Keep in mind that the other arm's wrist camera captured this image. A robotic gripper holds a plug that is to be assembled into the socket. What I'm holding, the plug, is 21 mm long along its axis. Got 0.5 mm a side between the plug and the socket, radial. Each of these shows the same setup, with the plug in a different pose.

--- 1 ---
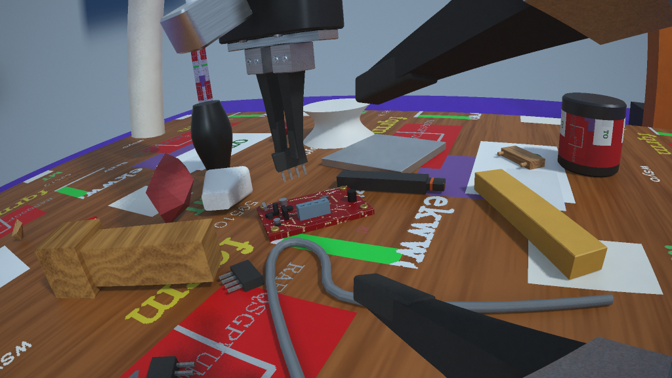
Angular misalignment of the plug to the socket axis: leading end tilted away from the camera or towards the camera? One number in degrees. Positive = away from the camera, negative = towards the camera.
0
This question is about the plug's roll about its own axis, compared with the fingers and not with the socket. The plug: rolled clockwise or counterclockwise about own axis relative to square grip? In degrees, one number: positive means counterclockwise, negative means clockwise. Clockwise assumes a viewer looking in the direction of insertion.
-27
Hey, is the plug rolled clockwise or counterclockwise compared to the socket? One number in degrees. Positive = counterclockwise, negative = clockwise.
2
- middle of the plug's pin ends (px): [295, 177]
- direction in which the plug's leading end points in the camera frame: [0.22, 0.89, 0.39]

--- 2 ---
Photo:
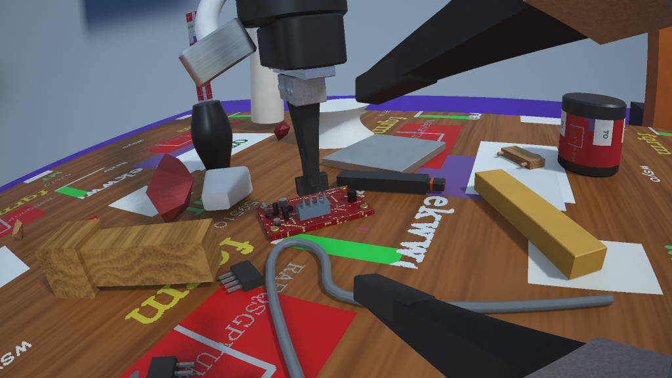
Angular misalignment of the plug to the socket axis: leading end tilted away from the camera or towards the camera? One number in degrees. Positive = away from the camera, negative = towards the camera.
0
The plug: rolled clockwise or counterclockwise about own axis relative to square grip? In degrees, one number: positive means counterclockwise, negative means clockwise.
0
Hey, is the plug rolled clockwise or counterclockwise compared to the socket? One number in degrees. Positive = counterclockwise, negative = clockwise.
0
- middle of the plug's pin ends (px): [314, 203]
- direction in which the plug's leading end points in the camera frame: [0.09, 0.92, 0.38]

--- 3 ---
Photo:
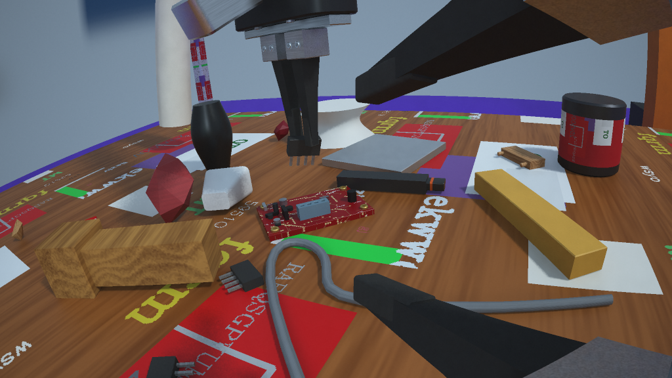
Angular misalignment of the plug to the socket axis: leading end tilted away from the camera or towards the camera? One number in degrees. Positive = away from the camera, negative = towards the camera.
12
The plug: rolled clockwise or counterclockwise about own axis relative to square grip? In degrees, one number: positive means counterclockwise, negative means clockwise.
-25
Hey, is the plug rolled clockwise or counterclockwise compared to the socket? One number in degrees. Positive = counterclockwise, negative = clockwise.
-2
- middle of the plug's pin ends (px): [301, 165]
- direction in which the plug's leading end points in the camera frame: [-0.15, 0.84, 0.53]

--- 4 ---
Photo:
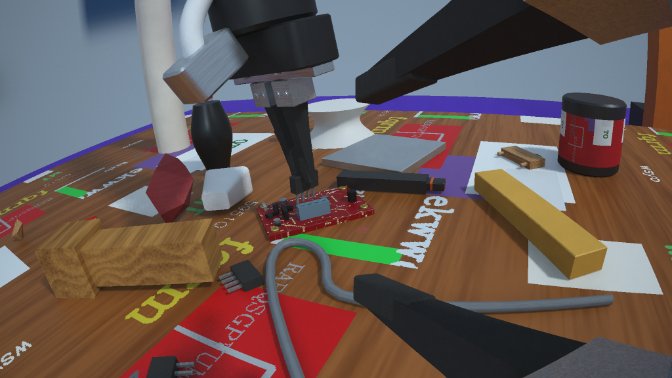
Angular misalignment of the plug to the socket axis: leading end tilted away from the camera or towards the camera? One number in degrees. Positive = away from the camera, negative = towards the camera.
2
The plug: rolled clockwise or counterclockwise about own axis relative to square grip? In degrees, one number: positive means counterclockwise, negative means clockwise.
0
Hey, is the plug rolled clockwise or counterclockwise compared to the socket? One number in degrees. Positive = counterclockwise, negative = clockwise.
25
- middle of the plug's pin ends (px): [305, 199]
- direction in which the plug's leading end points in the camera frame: [0.02, 0.92, 0.40]

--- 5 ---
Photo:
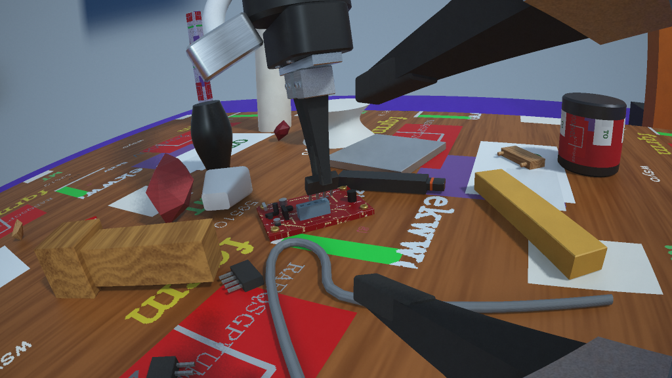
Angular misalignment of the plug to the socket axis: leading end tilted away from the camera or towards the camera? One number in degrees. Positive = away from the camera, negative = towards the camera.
26
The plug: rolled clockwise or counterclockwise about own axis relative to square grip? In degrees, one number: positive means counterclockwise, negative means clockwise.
0
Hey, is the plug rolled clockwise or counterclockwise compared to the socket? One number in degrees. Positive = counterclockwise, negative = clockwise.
0
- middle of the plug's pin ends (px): [320, 197]
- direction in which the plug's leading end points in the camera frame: [-0.08, 0.68, 0.73]

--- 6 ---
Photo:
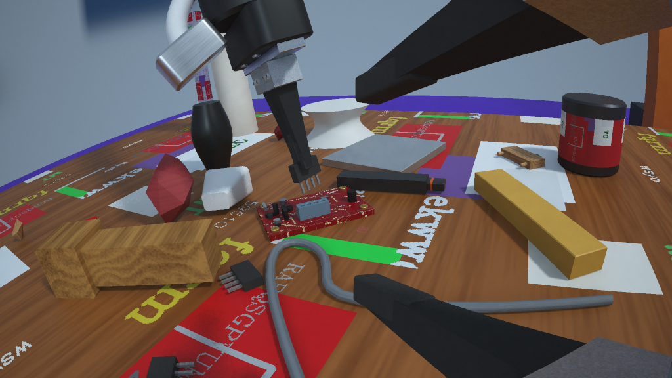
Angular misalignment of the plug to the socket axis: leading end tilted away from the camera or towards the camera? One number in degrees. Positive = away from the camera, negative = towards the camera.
-7
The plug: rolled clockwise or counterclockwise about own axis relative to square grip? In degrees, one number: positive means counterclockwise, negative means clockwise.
20
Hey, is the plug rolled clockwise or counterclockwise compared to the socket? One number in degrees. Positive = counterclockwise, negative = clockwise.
28
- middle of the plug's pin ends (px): [311, 188]
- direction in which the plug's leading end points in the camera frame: [0.29, 0.92, 0.28]

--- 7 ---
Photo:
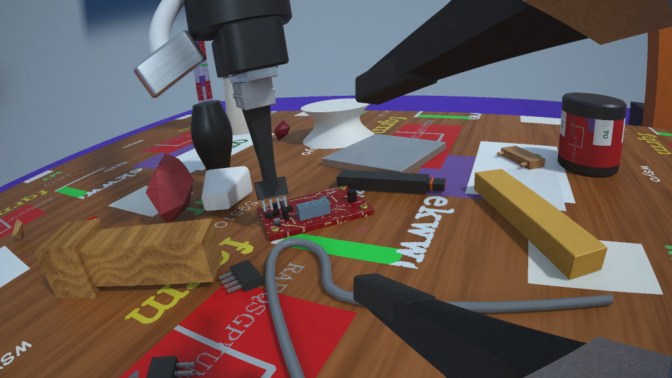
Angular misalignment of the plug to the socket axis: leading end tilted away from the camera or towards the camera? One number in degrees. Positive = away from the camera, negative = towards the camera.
-17
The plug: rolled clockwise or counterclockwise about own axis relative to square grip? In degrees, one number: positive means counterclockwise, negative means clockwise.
0
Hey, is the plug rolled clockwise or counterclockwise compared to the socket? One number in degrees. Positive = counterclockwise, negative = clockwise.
2
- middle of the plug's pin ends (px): [275, 208]
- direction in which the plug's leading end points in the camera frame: [0.19, 0.98, 0.09]

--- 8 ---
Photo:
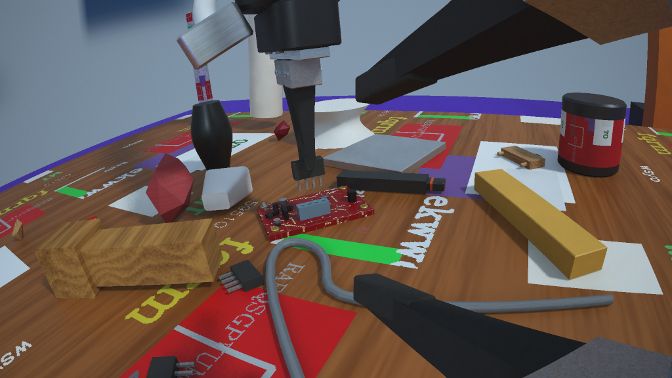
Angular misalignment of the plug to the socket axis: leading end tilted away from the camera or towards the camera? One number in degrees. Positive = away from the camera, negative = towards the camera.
0
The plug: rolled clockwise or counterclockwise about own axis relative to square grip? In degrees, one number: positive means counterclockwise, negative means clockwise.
0
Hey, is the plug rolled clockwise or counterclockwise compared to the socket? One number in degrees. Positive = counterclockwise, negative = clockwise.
0
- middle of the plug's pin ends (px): [310, 187]
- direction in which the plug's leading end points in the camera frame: [0.09, 0.92, 0.38]
